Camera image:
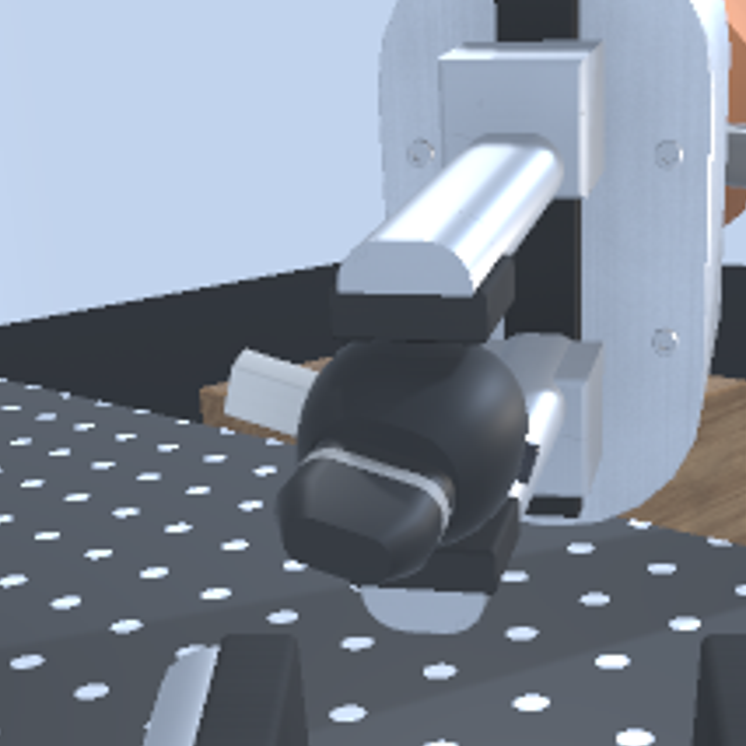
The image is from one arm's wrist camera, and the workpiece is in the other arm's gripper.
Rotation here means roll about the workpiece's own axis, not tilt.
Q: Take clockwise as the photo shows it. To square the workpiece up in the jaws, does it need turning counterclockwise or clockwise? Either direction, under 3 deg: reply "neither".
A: Counterclockwise
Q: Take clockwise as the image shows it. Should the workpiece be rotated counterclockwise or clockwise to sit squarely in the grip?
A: Counterclockwise
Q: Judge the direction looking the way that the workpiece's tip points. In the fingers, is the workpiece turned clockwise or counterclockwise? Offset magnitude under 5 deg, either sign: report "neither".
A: Counterclockwise
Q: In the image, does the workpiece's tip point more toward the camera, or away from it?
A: Toward
